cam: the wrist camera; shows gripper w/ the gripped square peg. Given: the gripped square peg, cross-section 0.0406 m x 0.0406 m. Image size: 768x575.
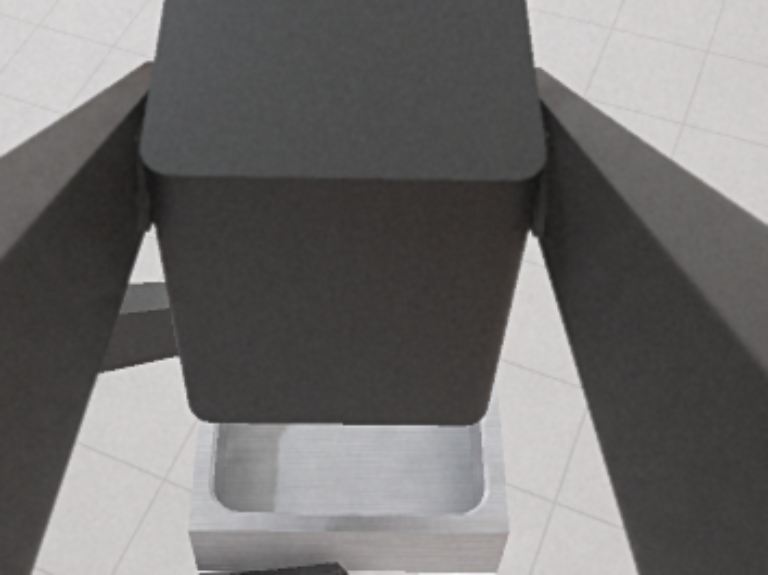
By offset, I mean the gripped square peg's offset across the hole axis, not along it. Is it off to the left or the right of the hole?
left
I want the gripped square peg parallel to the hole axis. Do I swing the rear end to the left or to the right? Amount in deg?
0 degrees
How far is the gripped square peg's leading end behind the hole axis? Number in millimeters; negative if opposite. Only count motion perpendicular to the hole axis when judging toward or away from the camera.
-1
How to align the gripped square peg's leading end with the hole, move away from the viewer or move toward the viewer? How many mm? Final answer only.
1 mm away
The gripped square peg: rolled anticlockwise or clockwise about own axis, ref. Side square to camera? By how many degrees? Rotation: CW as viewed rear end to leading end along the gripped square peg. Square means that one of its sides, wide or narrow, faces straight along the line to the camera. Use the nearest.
0 degrees
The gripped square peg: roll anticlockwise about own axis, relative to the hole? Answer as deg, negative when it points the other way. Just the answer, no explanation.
0
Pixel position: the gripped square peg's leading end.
(340, 291)
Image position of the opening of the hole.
(350, 383)
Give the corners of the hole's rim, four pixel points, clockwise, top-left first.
(231, 271), (470, 274), (487, 512), (210, 509)
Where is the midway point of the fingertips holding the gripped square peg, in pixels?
(344, 101)
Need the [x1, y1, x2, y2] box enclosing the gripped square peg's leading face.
[185, 176, 490, 426]
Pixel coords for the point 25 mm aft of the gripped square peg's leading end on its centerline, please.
(342, 189)
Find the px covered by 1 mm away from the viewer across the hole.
5.6
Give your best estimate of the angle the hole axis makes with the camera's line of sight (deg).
27
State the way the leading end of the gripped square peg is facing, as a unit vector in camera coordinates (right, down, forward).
[-0.03, 0.66, 0.75]
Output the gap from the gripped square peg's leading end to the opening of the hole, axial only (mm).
30
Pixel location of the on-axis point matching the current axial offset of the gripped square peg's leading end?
(353, 287)
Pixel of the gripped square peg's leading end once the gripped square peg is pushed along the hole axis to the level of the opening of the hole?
(339, 387)
